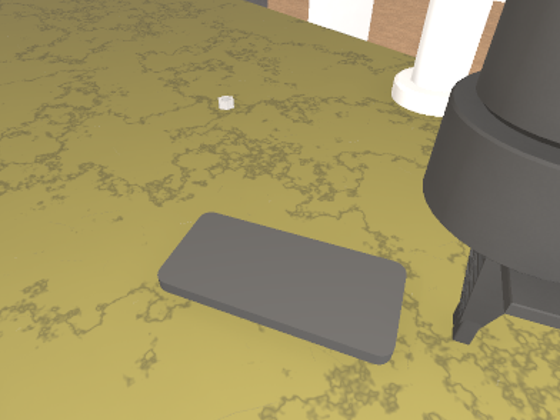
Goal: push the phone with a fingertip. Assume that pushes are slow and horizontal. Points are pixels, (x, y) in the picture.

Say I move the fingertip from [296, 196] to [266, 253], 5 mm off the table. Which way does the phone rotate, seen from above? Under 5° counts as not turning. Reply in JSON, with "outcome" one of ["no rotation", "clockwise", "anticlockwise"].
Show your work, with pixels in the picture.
In the picture, it goes mostly down.
The center of mass is at [281, 276].
The push's line passes left of the center of mass.
Pushing down, left of the center of mass, turns it counterclockwise.
Answer: {"outcome": "anticlockwise"}
